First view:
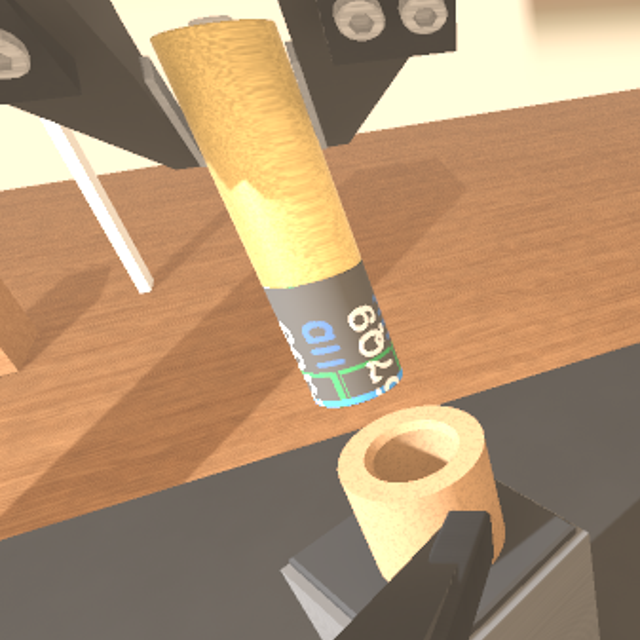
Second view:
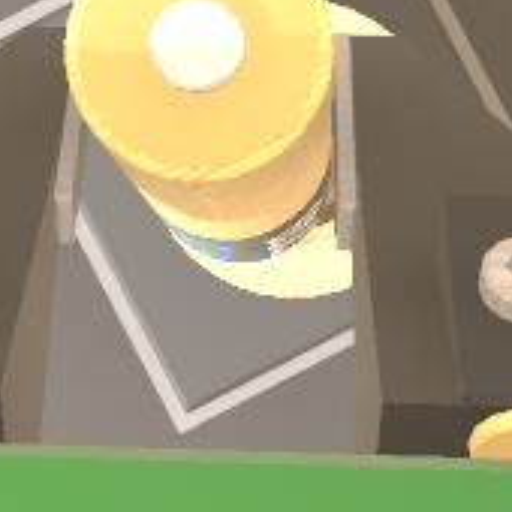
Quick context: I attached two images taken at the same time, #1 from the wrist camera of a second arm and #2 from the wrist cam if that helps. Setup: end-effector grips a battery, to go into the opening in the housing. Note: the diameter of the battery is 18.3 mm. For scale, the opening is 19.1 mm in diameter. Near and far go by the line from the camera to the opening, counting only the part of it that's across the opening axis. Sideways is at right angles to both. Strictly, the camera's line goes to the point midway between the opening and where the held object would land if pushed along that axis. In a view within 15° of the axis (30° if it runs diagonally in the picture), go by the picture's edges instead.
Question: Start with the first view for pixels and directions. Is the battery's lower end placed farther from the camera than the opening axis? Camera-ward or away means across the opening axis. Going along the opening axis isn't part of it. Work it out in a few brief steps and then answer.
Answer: Leading end at (360, 386), opening at (412, 449)
Gap along the axis ≈ 22.2 mm
Pushed straight in, it lands at (388, 463)
Its miss has a component of 5.8 px closer to the camera
Scale that way ≈ 2.65 px/mm
Offset = 5.8 / 2.65 = 2.2 mm
Answer: No

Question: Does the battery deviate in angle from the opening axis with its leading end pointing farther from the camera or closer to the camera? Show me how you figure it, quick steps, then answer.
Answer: If it were straight, the battery would be seen about 58° from end-on
It's seen about 68° from end-on
Its tail end leans 68 - 58 = 10° farther from the camera, so its leading end points closer to the camera
Answer: Closer

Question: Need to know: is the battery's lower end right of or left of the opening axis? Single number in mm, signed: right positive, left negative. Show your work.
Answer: Leading end at (360, 386), opening at (412, 449)
Gap along the axis ≈ 22.2 mm
Pushed straight in, it lands at (388, 463)
Its miss has a component of 27.2 px left
Scale that way ≈ 4.48 px/mm
Offset = 27.2 / 4.48 = 6.1 mm
Answer: -6.1

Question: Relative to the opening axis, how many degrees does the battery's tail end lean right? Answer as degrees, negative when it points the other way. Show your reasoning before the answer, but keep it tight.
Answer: Leading end at (360, 386)
50 mm back along its center line: (255, 130)
If it were straight, that would be at (268, 134)
The difference has a component of 12.5 px left
At about 6.57 px/mm, that's 12.5 / 6.57 = 1.9 mm
Its tail end leans asin(1.9 / 50) = 2° that way, so its leading end points right
Answer: -2
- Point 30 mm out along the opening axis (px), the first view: (377, 342)
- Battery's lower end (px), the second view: (241, 175)
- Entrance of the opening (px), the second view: (293, 147)
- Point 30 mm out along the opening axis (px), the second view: (302, 153)
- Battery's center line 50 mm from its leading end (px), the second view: (211, 87)
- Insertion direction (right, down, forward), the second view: [0.02, 0.00, 1.00]
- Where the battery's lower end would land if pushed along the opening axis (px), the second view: (241, 168)
